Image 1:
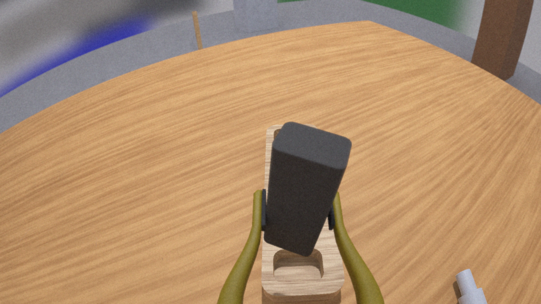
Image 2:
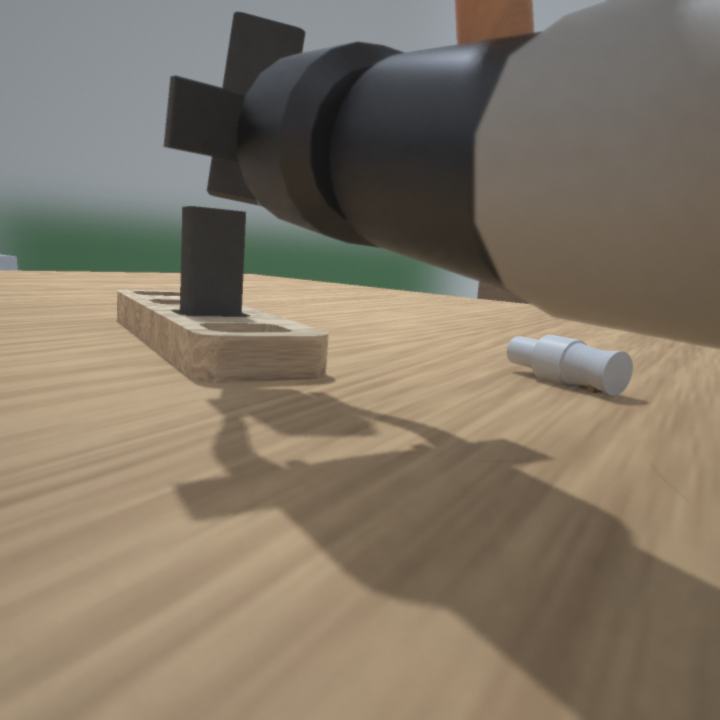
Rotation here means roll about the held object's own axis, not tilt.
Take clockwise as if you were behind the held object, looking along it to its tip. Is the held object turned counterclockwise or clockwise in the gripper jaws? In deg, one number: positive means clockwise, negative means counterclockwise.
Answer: 21
